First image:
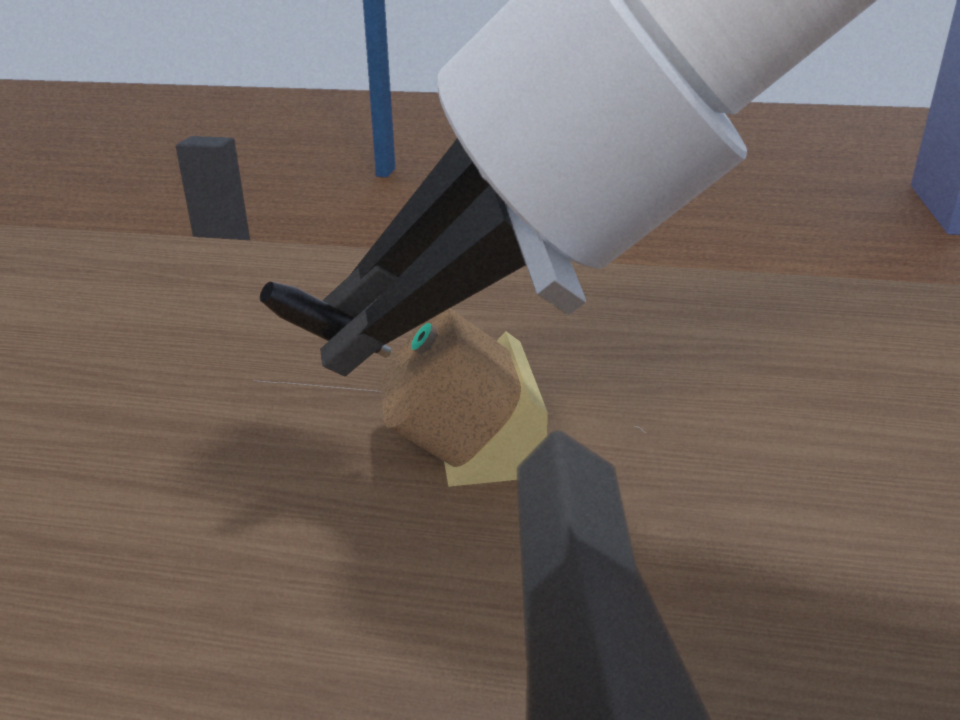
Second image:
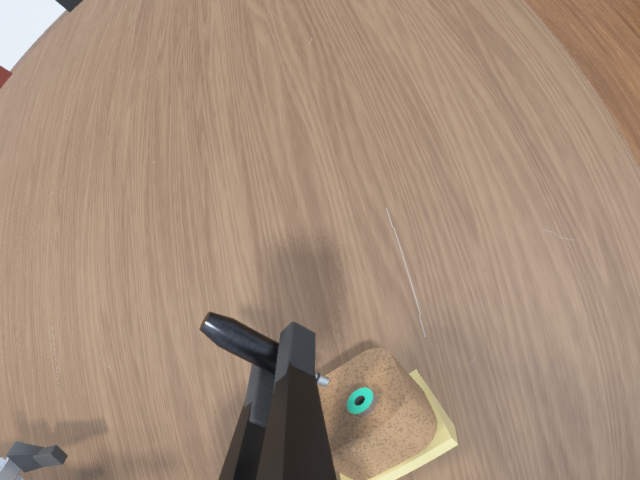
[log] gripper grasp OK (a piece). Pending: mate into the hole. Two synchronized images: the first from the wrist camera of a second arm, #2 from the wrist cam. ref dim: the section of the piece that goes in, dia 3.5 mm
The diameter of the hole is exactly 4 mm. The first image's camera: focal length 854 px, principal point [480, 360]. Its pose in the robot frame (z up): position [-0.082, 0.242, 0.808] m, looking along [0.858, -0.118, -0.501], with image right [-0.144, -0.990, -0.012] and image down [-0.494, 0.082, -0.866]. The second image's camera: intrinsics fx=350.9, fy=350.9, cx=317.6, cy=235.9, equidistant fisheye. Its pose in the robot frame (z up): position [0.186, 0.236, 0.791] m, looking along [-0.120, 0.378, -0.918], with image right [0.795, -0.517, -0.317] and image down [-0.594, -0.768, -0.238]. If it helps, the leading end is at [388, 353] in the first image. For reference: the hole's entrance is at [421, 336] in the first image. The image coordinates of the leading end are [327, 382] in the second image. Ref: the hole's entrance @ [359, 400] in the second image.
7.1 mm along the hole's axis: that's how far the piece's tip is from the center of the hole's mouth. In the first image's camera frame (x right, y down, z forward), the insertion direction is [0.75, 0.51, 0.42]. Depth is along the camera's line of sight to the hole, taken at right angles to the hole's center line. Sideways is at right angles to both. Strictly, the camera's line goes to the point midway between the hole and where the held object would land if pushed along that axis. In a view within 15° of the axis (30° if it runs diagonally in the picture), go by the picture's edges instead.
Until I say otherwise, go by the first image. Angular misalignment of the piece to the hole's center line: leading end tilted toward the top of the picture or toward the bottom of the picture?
up

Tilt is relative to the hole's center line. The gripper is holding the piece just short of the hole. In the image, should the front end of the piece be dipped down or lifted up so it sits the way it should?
down

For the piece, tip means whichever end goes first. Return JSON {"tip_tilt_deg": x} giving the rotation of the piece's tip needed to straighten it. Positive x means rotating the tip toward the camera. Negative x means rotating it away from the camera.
{"tip_tilt_deg": 15}

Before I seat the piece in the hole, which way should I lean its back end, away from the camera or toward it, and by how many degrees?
Away from the camera, by 15 degrees.

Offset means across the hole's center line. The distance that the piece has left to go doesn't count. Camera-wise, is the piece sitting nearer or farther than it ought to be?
nearer

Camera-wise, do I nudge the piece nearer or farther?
farther

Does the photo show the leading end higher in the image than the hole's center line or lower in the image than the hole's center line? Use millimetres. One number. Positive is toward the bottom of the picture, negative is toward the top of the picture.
9.9

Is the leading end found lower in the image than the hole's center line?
yes
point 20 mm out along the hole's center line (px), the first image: [369, 301]
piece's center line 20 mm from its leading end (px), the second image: [275, 358]
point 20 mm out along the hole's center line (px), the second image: [322, 366]
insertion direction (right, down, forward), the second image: [0.60, 0.73, 0.33]
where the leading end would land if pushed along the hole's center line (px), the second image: [339, 393]
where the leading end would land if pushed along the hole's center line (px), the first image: [406, 364]
